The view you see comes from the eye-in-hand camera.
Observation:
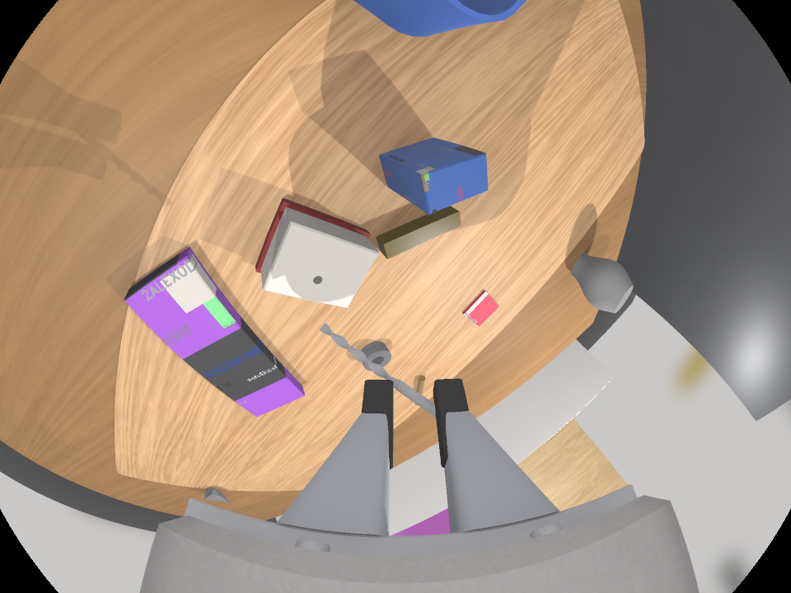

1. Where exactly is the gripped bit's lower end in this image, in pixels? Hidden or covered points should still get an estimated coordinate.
(322,326)
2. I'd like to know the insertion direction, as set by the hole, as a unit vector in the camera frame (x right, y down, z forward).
[-0.43, -0.58, 0.69]
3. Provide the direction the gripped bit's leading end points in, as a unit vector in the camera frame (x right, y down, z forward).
[-0.79, -0.50, 0.35]
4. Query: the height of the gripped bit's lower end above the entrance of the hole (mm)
23 mm
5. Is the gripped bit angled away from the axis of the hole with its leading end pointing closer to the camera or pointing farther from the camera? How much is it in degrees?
closer, 13.6°
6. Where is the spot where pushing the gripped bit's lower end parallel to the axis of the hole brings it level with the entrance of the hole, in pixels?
(309,288)
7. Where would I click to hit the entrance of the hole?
(317,280)
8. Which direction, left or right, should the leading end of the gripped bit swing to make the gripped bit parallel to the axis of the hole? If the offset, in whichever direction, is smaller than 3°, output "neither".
right
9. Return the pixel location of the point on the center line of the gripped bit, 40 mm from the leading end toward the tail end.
(419,399)
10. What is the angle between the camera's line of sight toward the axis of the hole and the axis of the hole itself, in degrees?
35.6°
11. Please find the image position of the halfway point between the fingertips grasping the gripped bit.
(413,386)
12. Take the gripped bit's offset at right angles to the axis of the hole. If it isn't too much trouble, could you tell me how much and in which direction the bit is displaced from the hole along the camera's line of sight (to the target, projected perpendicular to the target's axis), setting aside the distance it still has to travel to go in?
2 mm away from the camera
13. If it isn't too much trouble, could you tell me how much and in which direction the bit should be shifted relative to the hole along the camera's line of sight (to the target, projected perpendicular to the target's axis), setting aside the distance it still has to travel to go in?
2 mm toward the camera
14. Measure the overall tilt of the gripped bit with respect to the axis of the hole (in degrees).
29.2°
